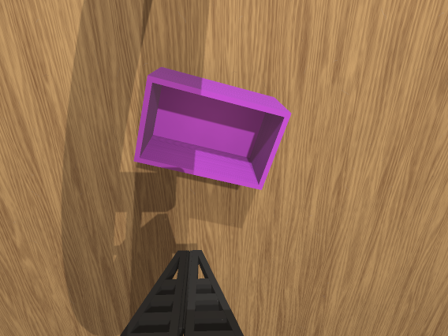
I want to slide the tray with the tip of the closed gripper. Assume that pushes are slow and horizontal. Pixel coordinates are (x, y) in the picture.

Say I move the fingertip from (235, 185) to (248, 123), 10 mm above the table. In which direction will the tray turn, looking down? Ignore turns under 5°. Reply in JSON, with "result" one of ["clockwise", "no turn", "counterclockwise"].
{"result": "counterclockwise"}
